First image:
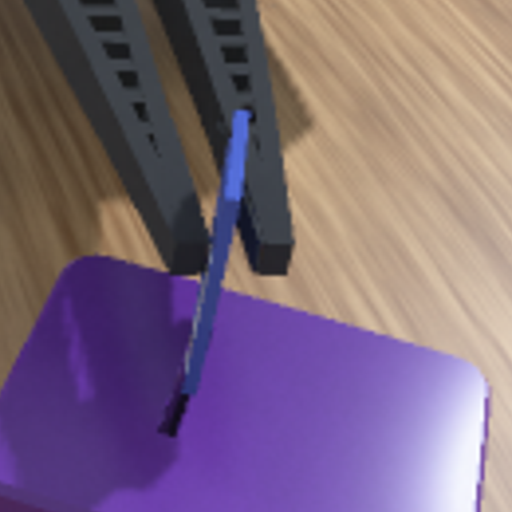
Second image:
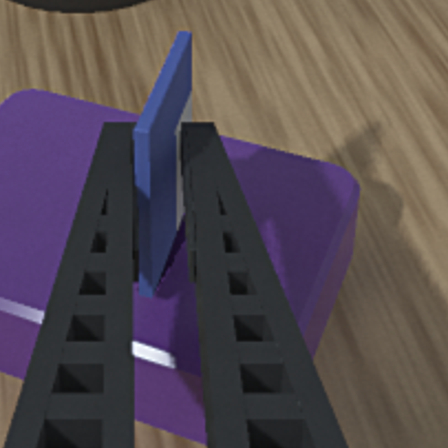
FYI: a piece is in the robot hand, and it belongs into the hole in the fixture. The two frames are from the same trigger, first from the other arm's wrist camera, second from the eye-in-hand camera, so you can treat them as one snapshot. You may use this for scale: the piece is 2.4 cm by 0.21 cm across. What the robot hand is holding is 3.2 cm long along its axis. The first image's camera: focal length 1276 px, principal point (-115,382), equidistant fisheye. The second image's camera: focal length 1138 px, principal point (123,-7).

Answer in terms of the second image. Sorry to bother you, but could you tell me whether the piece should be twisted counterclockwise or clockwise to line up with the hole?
Clockwise
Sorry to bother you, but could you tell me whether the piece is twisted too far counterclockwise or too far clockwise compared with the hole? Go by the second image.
Counterclockwise
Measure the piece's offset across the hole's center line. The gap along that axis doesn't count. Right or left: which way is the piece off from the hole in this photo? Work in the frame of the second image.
It's off to the left.
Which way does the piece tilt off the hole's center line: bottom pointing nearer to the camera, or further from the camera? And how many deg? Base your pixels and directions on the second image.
3.0 degrees further
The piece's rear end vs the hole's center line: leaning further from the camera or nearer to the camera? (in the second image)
Nearer
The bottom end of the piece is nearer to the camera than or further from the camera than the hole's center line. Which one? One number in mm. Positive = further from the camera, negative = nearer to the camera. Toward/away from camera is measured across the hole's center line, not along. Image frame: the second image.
-3.7
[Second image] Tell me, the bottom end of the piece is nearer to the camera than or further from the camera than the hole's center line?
Nearer
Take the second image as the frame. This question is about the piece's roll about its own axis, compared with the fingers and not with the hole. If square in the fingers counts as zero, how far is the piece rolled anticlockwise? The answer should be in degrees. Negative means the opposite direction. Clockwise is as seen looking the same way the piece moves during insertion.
-16.9
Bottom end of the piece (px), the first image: (196,342)
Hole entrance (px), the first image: (187,376)
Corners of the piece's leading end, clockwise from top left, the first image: (197,292), (210,295), (196,397), (181,394)
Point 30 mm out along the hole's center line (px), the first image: (224,209)
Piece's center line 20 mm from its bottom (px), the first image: (222,228)
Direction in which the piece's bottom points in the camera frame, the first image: [-0.02, 0.75, 0.66]
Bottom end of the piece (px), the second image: (166,240)
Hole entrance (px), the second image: (175,241)
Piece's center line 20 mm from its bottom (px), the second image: (165,142)
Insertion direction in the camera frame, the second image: [0.01, 0.87, 0.50]
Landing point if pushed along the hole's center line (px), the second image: (166,257)
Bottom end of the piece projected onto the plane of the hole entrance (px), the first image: (193,359)
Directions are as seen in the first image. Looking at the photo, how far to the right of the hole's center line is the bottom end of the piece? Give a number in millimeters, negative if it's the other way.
0.2
